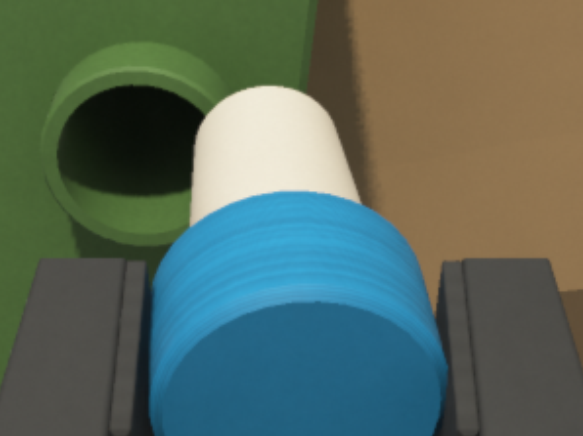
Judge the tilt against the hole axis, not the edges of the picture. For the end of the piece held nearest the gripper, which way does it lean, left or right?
right
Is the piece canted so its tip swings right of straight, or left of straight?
Left
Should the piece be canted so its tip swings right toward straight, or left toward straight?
Right
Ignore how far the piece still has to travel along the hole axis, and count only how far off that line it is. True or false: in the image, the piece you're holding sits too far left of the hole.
False
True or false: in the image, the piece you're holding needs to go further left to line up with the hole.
True
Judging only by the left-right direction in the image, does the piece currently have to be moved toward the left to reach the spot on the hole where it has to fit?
Yes
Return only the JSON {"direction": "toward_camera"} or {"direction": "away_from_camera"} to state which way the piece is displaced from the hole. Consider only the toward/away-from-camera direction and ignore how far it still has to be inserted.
{"direction": "toward_camera"}
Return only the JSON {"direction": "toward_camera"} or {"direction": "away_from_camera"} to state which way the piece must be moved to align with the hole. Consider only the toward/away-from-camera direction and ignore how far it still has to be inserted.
{"direction": "away_from_camera"}
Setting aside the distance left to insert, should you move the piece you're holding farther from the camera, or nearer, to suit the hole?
Farther
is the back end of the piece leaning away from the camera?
yes
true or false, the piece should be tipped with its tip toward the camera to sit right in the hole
false
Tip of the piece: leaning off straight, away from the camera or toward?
Toward
